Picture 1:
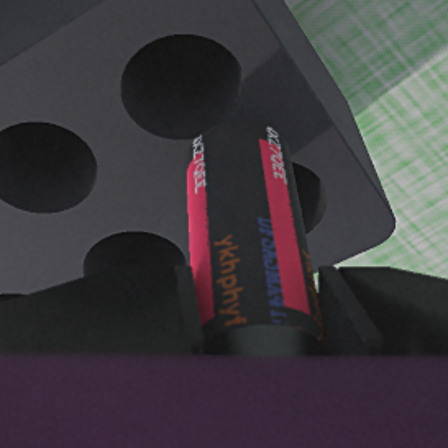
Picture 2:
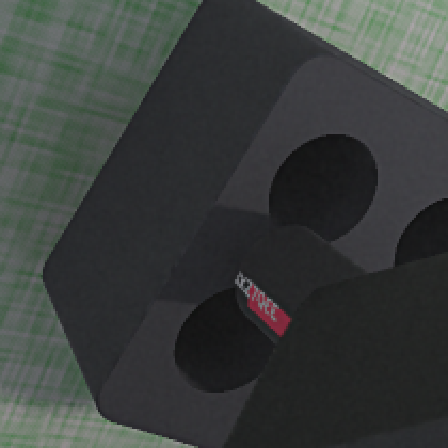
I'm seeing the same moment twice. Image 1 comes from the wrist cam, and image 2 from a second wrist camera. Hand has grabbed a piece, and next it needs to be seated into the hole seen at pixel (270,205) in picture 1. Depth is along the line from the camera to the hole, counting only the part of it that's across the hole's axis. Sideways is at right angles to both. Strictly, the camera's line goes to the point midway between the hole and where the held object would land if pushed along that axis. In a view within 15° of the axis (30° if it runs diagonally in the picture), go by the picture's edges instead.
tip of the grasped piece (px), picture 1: (237, 157)
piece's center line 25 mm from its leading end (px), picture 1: (255, 309)
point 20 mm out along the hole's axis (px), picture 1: (291, 306)
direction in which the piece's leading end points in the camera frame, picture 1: [0.02, -0.65, 0.76]
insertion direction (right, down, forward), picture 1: [0.01, -0.55, 0.83]
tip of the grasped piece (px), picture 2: (279, 273)
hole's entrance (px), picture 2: (324, 190)
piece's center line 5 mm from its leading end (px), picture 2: (300, 290)
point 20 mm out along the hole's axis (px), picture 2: (405, 266)
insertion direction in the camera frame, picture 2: [-0.36, -0.30, 0.88]
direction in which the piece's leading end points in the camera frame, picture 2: [-0.47, -0.24, 0.85]
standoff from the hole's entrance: 2.6 mm
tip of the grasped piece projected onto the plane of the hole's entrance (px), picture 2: (271, 263)
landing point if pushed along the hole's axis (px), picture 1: (235, 146)
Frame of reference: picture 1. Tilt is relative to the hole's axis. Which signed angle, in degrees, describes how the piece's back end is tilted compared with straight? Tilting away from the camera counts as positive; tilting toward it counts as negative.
+7°
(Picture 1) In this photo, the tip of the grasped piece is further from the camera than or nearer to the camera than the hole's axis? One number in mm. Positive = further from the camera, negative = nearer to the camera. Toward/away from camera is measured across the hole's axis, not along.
-11.8
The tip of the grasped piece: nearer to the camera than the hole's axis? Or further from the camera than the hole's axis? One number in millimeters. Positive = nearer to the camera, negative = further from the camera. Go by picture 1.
11.8
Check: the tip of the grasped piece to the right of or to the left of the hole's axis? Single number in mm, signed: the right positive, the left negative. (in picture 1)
-3.4
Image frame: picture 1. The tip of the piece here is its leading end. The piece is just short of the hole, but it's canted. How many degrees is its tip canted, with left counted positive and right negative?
-2°
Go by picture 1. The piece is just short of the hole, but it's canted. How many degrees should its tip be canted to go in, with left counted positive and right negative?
+2°
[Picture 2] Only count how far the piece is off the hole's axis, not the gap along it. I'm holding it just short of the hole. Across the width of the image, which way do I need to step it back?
To the right.
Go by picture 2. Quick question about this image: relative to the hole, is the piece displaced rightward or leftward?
It's displaced leftward.
